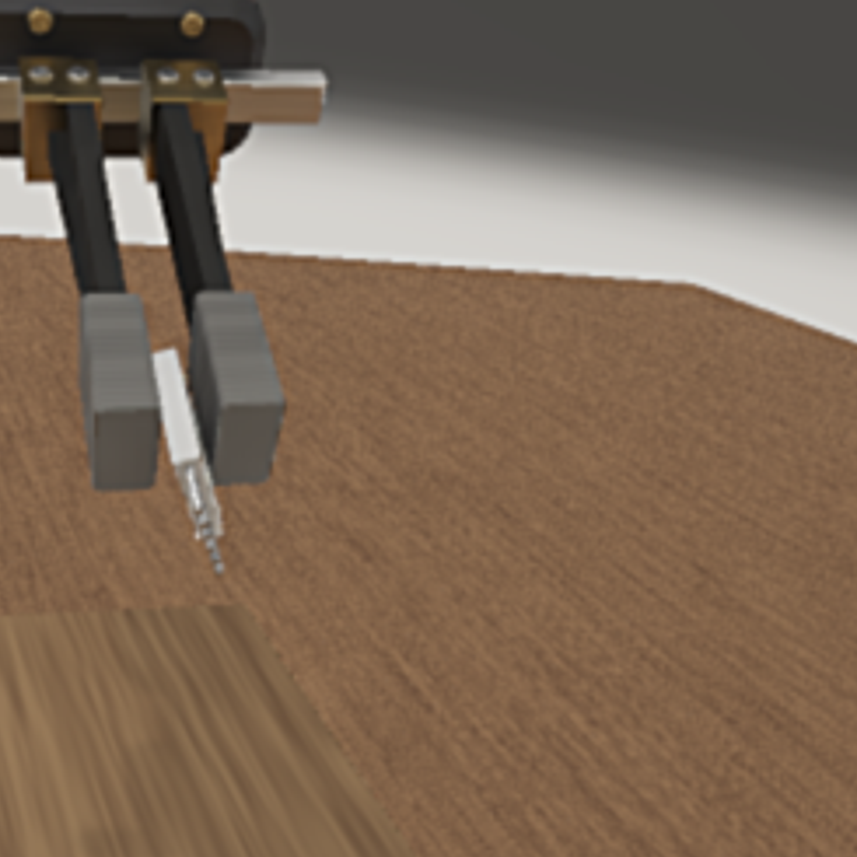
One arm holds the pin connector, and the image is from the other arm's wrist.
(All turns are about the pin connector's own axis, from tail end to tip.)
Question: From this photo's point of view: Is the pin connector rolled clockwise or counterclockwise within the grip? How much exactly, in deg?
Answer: 17 deg counterclockwise

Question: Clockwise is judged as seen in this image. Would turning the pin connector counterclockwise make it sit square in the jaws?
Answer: no

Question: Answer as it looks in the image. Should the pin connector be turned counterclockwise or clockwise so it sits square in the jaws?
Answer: clockwise
